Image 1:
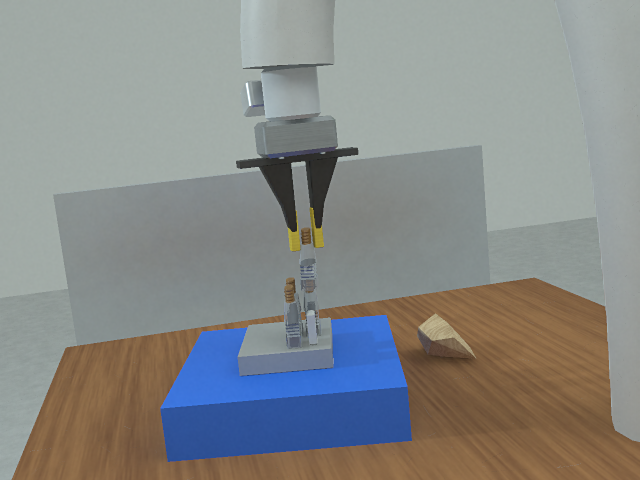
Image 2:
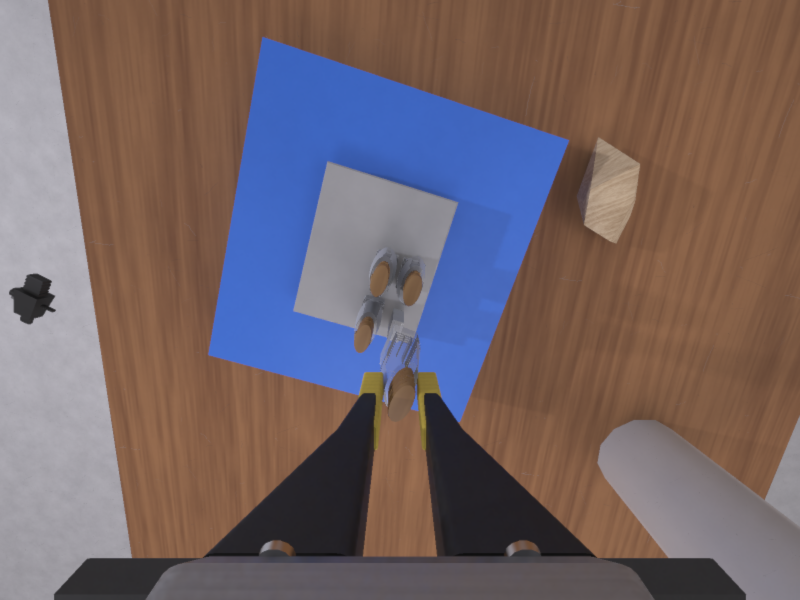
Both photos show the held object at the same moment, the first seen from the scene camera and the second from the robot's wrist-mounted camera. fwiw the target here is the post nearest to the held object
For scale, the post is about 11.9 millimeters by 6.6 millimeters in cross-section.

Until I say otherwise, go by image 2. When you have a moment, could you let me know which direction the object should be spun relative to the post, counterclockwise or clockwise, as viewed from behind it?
Counterclockwise
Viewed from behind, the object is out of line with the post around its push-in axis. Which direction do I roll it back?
Counterclockwise
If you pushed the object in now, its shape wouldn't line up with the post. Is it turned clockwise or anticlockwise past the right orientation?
It's turned clockwise past it.
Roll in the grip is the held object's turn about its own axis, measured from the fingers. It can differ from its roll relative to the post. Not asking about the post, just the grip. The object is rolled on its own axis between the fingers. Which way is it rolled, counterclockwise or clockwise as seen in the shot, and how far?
Clockwise, 22.9°
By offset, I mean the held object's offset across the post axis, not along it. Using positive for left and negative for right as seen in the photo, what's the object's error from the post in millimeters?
-2.0 mm
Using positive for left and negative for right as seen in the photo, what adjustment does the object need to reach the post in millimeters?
+2.0 mm
